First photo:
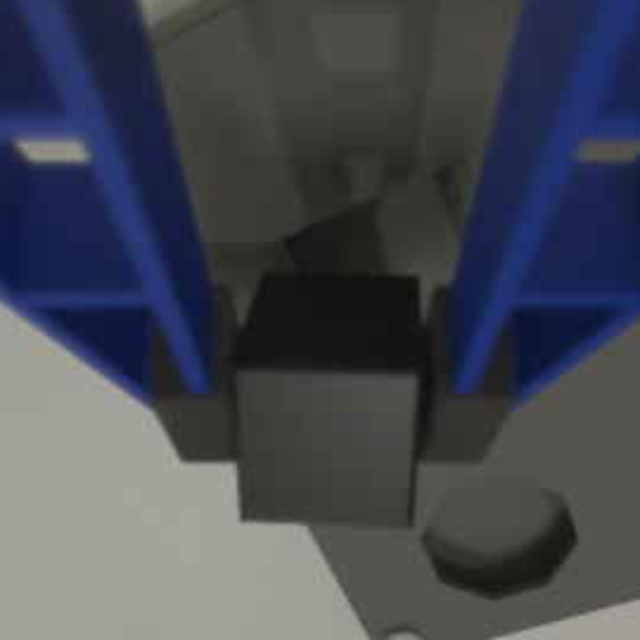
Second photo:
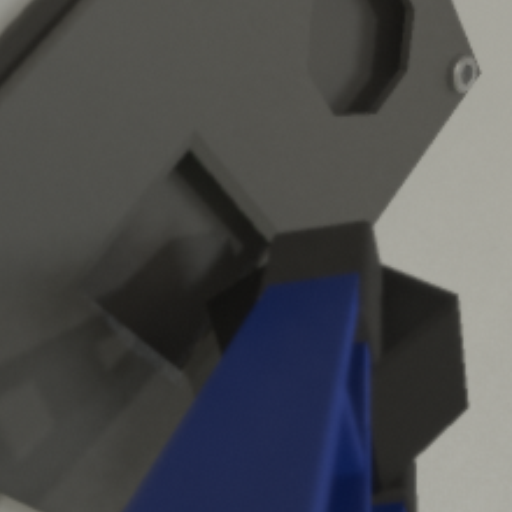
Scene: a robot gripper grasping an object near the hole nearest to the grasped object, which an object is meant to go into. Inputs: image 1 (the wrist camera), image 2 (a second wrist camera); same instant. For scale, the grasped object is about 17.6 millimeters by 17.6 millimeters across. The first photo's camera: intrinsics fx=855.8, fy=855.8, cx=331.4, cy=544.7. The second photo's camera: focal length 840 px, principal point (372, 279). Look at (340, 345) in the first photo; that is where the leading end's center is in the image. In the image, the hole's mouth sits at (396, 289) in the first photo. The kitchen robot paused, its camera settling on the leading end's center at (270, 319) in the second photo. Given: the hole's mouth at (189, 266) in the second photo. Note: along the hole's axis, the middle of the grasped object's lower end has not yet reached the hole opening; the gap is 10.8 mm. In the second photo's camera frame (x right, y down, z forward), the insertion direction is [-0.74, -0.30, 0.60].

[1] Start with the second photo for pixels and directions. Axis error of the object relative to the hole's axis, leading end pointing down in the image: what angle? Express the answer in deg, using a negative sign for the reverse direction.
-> -1

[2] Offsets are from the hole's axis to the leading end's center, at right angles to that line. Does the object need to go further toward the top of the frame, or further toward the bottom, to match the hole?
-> Further toward the top

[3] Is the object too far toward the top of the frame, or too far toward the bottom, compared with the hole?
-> Too far toward the bottom

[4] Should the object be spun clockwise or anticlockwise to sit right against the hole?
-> anticlockwise

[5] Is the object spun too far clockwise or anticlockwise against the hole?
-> clockwise

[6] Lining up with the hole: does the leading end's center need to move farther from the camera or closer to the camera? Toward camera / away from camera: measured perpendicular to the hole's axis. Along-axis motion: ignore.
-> Closer

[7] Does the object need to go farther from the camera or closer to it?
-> Closer to the camera, by 7 mm.

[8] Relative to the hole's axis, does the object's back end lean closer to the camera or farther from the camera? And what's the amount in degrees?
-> Closer, 1°

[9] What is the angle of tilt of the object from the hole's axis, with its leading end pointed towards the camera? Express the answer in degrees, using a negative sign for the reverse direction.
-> -1
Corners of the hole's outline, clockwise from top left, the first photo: (278, 241), (451, 164), (509, 334), (350, 393)
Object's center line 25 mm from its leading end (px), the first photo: (326, 447)
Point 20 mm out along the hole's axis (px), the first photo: (396, 355)
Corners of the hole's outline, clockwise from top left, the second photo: (193, 149), (277, 248), (184, 374), (80, 289)
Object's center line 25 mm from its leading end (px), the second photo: (413, 394)
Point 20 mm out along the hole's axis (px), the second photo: (292, 315)
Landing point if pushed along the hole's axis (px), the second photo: (218, 294)
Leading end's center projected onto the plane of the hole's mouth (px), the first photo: (344, 311)
